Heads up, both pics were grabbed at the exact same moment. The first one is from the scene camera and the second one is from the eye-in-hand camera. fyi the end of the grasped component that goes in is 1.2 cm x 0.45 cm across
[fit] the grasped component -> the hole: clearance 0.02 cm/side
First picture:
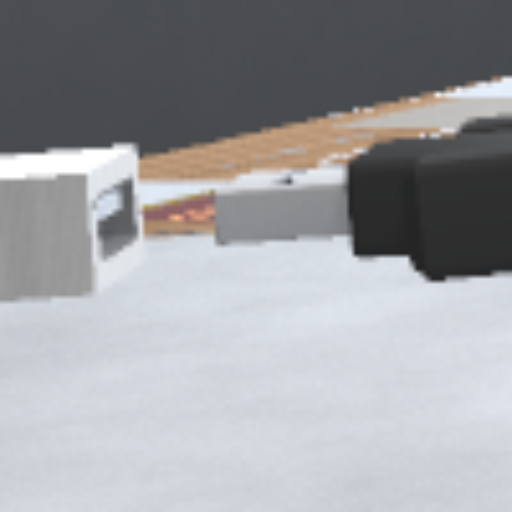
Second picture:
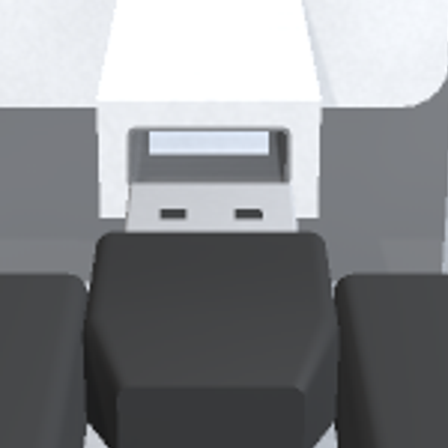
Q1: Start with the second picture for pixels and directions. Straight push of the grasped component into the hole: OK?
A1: Yes. It's lined up and straight, so push it straight in.
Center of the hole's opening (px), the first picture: (116,218)
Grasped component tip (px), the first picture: (228,208)
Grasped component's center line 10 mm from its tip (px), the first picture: (341,200)
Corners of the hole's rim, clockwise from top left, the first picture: (96,200), (131,179), (136,235), (101,257)
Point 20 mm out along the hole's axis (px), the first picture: (342,200)
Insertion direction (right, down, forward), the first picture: [-0.99, 0.10, 0.12]
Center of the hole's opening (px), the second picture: (208,159)
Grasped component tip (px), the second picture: (210,209)
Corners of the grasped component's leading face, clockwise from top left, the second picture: (129,181), (292,181), (291,236), (130,236)
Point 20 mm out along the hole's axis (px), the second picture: (208,270)
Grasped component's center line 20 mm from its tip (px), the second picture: (210,342)
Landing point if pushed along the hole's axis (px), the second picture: (210,159)
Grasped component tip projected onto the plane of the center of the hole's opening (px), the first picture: (117,217)
